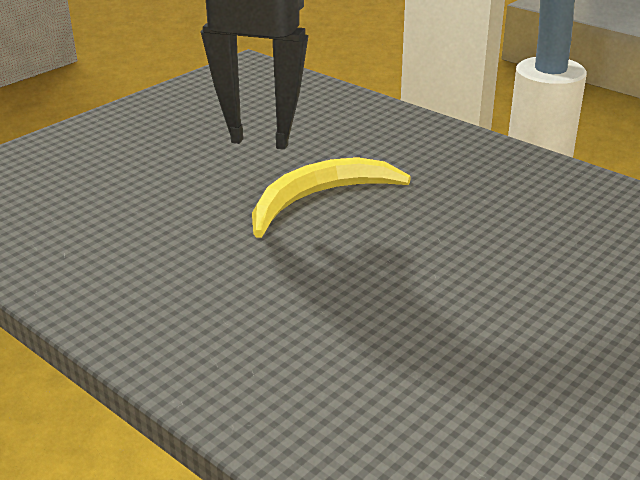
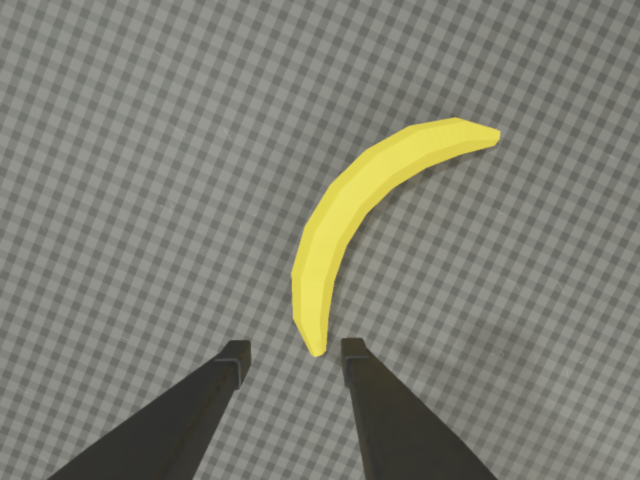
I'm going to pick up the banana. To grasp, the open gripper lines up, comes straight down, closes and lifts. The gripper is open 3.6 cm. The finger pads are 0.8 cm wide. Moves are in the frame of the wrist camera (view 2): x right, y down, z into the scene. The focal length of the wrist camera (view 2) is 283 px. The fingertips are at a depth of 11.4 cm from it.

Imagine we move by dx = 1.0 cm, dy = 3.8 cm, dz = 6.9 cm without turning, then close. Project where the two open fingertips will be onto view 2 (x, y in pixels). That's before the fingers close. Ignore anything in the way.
(292, 368) and (347, 367)

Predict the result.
The fingers miss it, and close on air.
